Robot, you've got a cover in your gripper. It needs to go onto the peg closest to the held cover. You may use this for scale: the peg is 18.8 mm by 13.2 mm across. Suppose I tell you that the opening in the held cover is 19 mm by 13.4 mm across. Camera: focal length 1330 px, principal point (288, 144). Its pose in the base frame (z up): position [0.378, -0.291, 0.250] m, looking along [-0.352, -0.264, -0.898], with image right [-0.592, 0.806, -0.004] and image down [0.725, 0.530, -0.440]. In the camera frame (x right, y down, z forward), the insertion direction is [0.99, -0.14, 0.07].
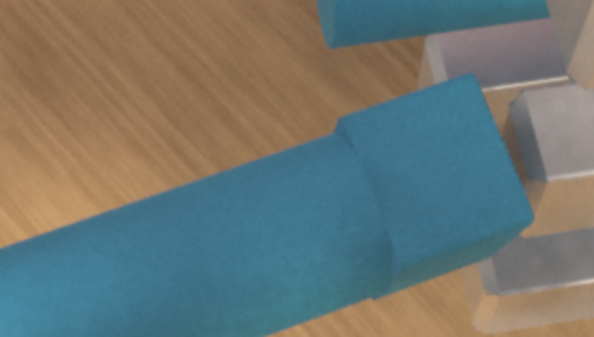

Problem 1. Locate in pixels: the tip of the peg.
(509, 167)
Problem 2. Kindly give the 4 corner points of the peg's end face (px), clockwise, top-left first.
(508, 100), (530, 179), (510, 231), (491, 157)
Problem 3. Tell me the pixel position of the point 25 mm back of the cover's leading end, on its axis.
(303, 233)
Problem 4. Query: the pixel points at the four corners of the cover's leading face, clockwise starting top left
(473, 68), (537, 219), (490, 258), (435, 126)
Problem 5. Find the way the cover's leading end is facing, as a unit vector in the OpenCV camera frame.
[0.93, -0.32, 0.16]
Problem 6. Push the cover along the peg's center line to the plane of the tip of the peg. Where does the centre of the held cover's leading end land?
(508, 165)
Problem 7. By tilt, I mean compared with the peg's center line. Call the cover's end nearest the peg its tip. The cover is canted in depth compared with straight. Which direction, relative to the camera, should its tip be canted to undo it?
Toward the camera
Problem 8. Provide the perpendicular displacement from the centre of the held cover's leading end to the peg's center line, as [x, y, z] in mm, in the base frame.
[0.4, 0.4, 0.3]
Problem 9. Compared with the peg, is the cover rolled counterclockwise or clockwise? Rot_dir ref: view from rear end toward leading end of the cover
clockwise
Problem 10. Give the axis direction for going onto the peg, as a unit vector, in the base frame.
[-0.71, 0.70, 0.00]
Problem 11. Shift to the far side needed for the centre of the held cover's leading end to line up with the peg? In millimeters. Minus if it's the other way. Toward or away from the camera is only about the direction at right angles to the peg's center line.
-0.4
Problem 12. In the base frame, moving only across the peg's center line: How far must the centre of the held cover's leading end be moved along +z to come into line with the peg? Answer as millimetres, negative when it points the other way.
0.3
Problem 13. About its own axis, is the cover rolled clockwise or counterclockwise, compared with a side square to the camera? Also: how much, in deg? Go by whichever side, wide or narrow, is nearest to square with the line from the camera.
9° counterclockwise
